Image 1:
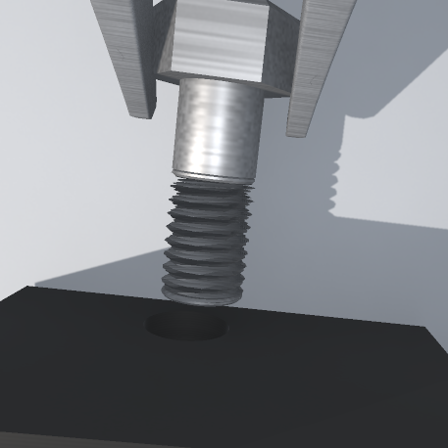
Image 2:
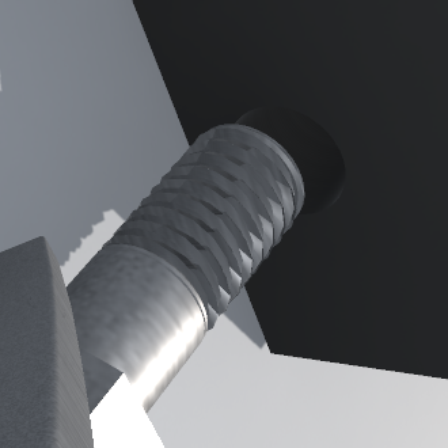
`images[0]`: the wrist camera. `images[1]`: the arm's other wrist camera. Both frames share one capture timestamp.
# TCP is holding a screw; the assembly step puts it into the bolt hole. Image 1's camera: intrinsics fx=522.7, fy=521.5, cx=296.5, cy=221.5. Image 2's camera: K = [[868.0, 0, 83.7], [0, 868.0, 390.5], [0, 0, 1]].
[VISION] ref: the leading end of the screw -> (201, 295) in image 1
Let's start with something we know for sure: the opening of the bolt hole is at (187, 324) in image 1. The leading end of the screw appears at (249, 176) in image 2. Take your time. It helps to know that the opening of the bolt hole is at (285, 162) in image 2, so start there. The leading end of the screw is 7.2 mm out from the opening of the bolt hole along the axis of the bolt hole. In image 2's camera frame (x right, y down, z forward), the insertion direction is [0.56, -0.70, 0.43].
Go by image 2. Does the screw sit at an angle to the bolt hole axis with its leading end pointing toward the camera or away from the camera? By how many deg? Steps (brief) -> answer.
Leading end at (249, 176)
30 mm back along its center line: (143, 303)
If it were straight, that would be at (146, 304)
The difference has a component of 1.6 px away from the camera
At about 3.88 px/mm, that's 1.6 / 3.88 = 0.4 mm
Its rear end leans asin(0.4 / 30) = 1° that way, so its leading end points toward the camera
Final answer: Toward, 1 degree
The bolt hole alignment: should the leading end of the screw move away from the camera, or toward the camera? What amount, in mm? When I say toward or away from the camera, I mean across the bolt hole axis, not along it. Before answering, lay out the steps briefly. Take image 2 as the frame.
Image 2: leading end at (249, 176), bolt hole at (285, 162)
Image 1: leading end at (201, 295), bolt hole at (187, 324)
Let g be the gap along the axis, d the offset away from image 2's camera, and s the offset to the right in image 2
s ≈ -3.1 mm
In image 2 it looks 4.8 mm out along the axis: 0.71 g + 0.71 d + 0.01 s = 4.8
In image 1 it looks 7.3 mm out along the axis: 0.94 g + 0.28 d - 0.2 s = 7.3
Solving: g = 7.2 mm, d = -0.4 mm
Final answer: Away, 0.4 mm
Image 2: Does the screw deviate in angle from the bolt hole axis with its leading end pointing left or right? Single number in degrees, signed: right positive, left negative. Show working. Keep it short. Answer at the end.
Leading end at (249, 176)
30 mm back along its center line: (143, 303)
If it were straight, that would be at (146, 304)
The difference has a component of 2.5 px left
At about 7.13 px/mm, that's 2.5 / 7.13 = 0.4 mm
Its rear end leans asin(0.4 / 30) = 1° that way, so its leading end points right
Final answer: +1
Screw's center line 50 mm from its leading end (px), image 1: (223, 85)
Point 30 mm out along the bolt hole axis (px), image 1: (199, 201)
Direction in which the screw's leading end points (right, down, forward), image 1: [-0.12, 0.99, 0.12]
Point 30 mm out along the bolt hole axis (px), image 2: (189, 285)
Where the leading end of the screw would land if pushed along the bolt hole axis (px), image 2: (271, 148)
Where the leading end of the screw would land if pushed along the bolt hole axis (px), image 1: (199, 323)
